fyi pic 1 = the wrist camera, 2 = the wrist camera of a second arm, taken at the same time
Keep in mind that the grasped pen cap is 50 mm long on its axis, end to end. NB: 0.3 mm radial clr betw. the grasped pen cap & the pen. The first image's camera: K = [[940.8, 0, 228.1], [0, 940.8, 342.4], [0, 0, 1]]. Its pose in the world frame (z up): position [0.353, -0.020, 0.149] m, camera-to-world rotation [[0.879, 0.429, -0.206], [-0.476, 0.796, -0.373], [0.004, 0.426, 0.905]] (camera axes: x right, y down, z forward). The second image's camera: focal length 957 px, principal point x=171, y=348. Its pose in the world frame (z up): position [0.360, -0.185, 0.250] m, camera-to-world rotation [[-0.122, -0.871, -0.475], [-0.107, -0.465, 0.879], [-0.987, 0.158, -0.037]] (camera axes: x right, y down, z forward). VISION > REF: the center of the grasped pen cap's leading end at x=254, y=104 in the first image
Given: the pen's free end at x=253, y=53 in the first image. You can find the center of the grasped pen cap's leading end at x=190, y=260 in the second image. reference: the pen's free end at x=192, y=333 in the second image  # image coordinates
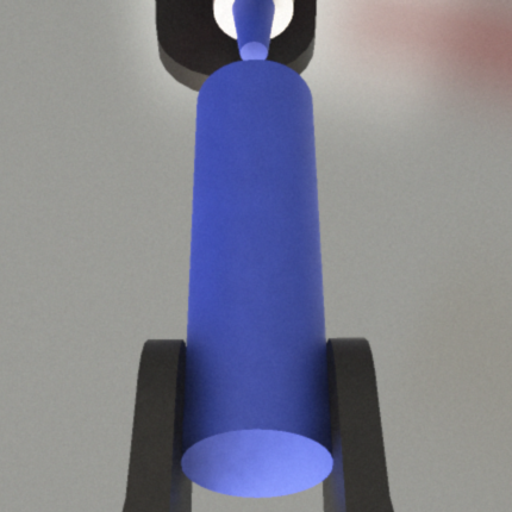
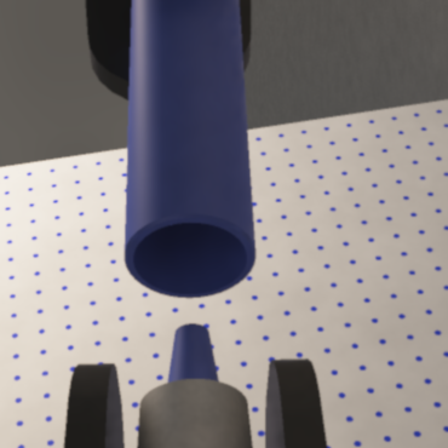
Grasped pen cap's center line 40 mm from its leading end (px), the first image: x=256, y=377
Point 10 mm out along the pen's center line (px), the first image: x=254, y=106
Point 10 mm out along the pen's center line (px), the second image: x=190, y=257
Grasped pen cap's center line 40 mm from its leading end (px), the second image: x=185, y=24
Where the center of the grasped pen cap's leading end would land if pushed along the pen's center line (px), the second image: x=191, y=333
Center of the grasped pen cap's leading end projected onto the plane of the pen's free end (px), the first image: x=254, y=53
